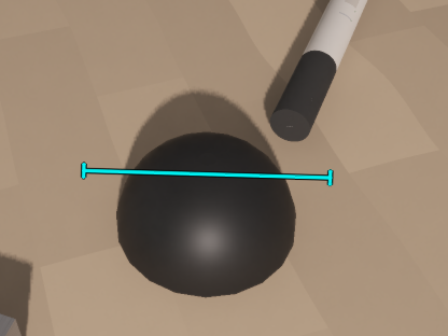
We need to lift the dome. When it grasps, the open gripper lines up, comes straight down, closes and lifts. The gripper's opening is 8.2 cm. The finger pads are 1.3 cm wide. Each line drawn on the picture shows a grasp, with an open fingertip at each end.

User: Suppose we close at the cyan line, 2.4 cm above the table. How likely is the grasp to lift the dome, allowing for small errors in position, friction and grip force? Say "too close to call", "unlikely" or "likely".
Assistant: unlikely
